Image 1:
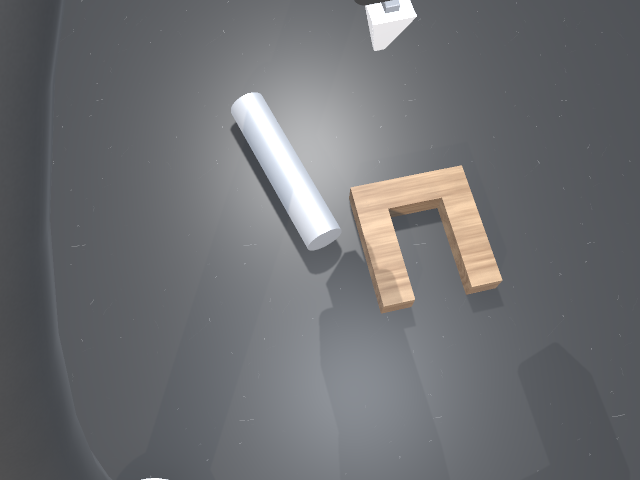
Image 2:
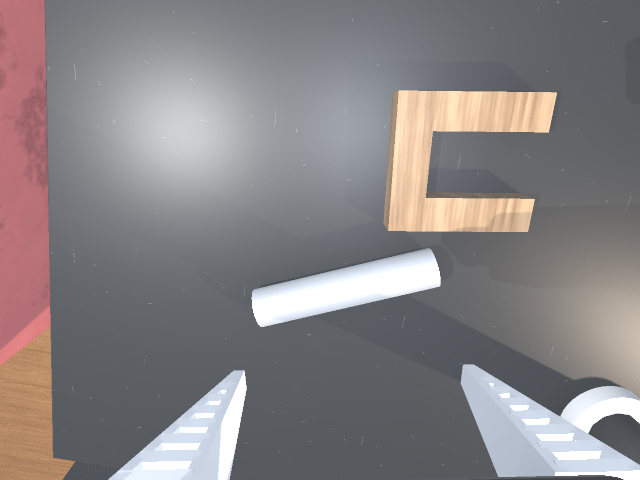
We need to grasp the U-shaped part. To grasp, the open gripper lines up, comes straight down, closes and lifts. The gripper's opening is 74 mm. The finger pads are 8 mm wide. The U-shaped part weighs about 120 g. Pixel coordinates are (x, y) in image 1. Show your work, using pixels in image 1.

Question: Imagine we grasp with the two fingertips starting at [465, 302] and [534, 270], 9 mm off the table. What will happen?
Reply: Way in: clear.
The fingers overlap it by 15 mm from their tips.
They only catch its edge, so the first finger pushes it aside.
Answer: A finger catches its edge, and pushes it aside.
